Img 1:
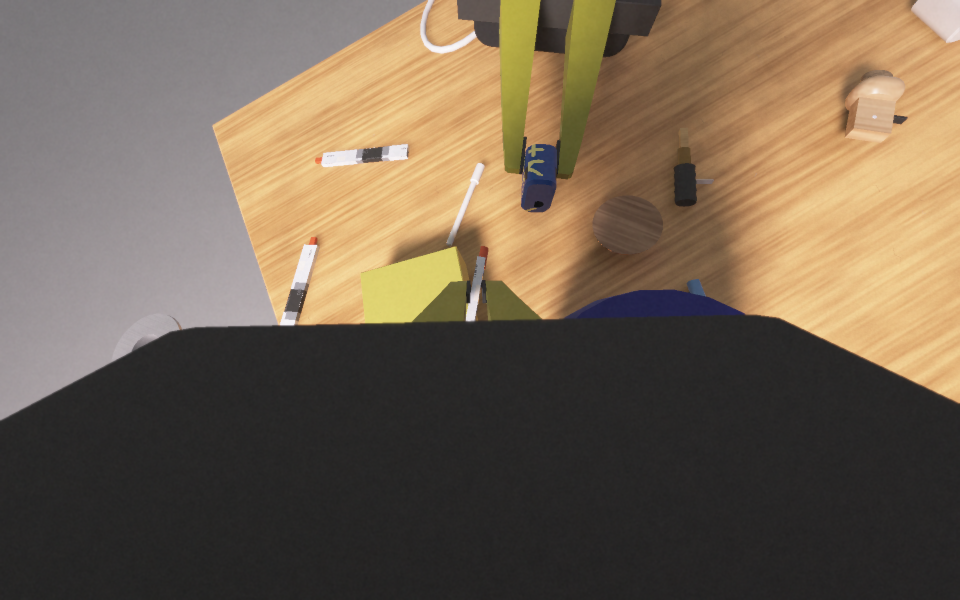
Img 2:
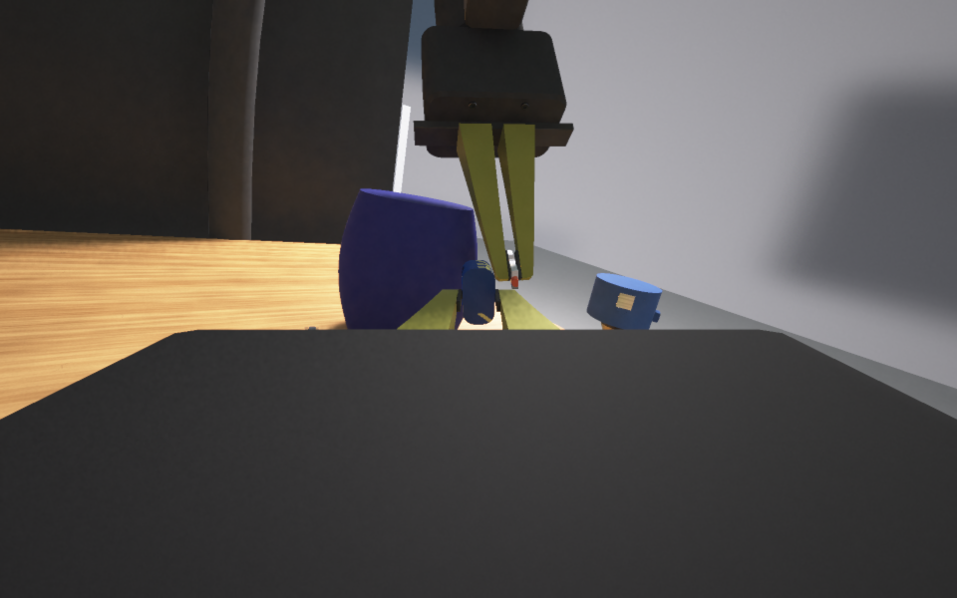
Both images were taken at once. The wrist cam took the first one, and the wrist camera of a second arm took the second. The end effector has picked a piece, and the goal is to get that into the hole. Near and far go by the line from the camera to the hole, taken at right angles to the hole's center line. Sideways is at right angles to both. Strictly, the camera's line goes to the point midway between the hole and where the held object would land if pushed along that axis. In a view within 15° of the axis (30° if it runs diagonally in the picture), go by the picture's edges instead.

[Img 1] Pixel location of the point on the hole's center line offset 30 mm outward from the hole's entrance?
(536, 263)
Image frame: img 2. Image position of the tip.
(515, 283)
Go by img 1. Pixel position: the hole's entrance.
(537, 204)
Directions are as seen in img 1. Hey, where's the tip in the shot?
(483, 248)
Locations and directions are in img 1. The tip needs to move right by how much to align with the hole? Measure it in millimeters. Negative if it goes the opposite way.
+23.8
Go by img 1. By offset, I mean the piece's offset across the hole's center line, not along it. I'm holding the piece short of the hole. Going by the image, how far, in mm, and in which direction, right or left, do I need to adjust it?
23.8 mm, right
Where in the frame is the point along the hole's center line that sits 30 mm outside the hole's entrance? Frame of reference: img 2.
(472, 278)
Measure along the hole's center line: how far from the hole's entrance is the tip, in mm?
23.3 mm
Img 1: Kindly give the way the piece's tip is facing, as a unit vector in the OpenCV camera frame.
[0.17, -0.94, 0.29]
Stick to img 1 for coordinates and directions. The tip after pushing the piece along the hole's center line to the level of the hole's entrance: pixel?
(487, 203)
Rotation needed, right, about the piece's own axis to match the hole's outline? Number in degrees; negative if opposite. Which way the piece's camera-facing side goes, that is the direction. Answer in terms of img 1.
-2
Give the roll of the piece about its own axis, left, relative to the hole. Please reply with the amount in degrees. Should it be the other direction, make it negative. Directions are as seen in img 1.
-2
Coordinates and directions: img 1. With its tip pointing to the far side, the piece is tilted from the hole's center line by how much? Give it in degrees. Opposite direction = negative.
0
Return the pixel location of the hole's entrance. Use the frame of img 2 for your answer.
(475, 293)
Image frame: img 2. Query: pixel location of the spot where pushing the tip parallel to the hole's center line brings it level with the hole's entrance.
(523, 295)
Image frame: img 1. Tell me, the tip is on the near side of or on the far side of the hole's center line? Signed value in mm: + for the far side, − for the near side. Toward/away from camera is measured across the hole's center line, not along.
+0.3
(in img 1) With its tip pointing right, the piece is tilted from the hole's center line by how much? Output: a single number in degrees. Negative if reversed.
+5
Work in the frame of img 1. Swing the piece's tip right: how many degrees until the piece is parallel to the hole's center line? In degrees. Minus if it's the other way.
-5
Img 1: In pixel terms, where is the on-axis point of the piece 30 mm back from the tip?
(472, 311)
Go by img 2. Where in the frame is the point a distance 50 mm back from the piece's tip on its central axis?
(511, 264)
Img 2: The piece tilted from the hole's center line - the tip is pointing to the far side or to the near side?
near side
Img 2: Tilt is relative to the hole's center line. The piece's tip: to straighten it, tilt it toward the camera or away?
Away, by 3°.
